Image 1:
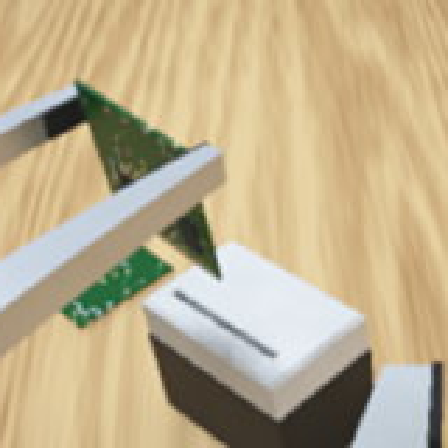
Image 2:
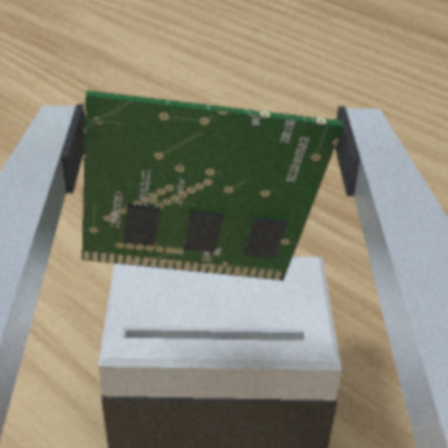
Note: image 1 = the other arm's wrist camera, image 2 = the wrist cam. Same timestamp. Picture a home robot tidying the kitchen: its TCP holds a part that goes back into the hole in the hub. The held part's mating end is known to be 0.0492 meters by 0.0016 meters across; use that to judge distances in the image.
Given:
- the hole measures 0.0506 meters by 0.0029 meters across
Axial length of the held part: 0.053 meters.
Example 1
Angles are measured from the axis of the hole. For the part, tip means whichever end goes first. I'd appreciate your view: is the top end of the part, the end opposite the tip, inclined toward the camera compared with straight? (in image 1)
Yes

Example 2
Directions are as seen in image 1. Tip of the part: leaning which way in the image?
Right

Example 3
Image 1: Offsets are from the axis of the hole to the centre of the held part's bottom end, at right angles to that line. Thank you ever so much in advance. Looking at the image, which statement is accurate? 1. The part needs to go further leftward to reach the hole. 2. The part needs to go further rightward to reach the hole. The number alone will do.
2

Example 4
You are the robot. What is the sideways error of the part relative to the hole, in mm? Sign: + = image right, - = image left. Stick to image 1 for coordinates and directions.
-11.4 mm

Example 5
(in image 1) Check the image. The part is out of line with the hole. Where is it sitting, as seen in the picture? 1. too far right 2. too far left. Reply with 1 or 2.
2
